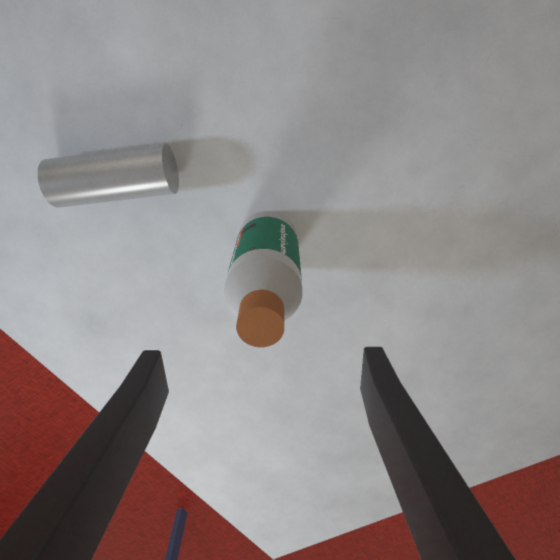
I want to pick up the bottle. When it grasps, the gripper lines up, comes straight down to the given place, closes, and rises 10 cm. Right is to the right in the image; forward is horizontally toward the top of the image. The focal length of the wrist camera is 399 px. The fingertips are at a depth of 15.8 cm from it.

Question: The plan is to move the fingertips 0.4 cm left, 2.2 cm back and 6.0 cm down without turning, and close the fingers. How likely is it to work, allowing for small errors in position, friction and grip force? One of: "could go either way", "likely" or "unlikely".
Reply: unlikely
